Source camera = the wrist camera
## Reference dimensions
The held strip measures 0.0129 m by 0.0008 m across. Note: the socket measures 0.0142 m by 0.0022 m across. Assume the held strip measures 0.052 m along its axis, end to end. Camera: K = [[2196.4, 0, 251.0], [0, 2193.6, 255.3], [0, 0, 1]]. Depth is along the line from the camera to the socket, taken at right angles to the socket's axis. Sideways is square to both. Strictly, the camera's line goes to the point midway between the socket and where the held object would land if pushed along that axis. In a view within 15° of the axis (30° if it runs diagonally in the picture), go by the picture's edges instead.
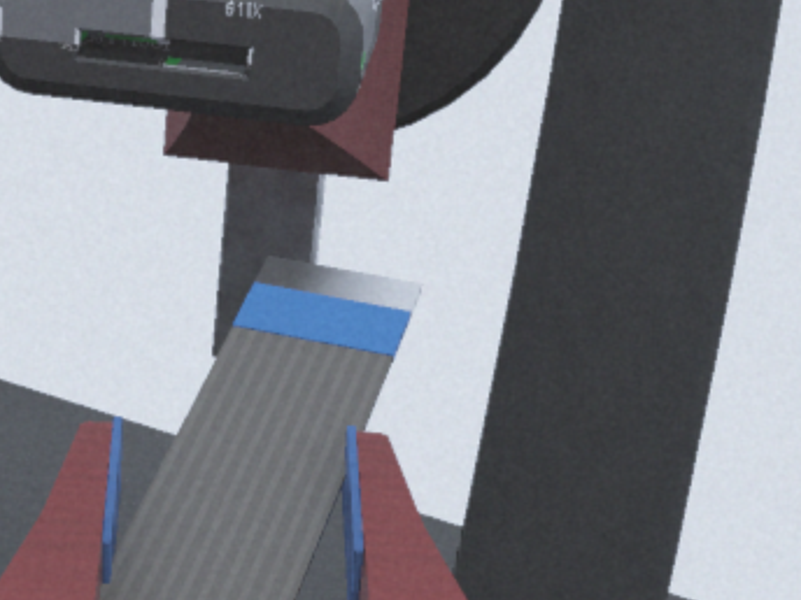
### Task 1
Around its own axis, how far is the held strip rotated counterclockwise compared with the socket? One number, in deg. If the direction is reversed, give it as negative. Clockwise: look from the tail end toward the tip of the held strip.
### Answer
0

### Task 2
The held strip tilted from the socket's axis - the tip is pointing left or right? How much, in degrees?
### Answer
Right, 1°

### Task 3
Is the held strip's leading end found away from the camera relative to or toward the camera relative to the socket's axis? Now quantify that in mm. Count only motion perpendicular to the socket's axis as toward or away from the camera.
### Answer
Away, 7.8 mm

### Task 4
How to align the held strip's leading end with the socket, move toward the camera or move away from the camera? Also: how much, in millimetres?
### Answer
Toward, 7.8 mm

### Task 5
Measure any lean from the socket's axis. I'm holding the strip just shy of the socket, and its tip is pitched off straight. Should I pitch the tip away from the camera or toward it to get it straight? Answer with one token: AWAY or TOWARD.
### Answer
AWAY

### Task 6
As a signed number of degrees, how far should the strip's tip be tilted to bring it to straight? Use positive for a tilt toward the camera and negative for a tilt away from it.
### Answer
-19°

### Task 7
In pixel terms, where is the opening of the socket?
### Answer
(162, 54)

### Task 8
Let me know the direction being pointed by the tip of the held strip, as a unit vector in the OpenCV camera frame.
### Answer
[0.28, -0.54, 0.79]

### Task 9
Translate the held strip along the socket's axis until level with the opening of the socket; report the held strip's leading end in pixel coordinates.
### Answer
(350, 251)

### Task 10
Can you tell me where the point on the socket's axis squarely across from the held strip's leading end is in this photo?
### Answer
(149, 69)

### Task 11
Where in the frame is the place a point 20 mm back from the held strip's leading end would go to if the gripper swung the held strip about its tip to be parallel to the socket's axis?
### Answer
(321, 354)
